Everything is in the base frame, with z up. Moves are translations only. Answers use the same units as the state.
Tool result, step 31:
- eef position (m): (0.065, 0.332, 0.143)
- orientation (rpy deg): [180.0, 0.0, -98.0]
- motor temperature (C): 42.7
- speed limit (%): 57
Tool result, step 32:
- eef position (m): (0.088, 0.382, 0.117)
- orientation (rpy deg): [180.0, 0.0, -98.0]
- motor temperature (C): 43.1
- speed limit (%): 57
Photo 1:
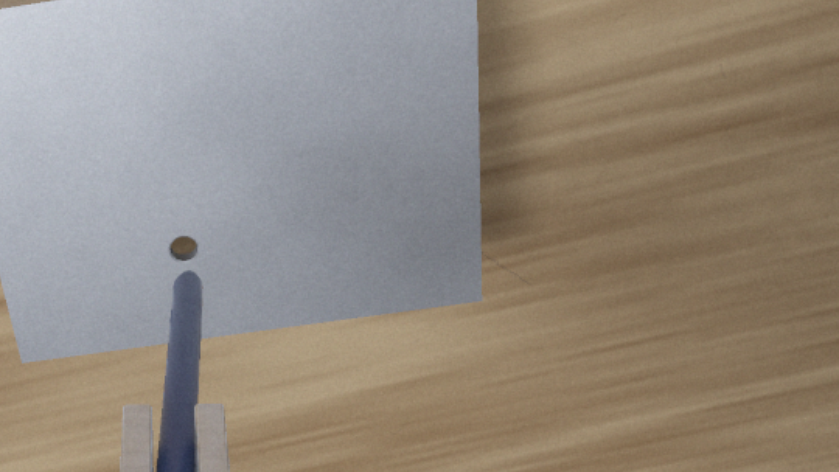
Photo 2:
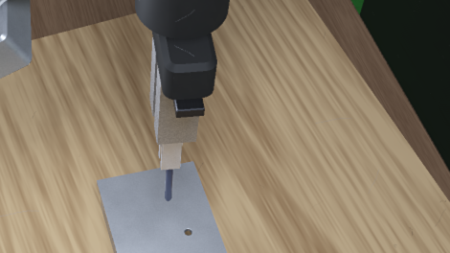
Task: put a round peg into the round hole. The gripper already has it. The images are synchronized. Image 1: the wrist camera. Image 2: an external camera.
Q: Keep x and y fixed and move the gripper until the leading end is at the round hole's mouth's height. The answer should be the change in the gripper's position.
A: (0.000, 0.000, -0.042)
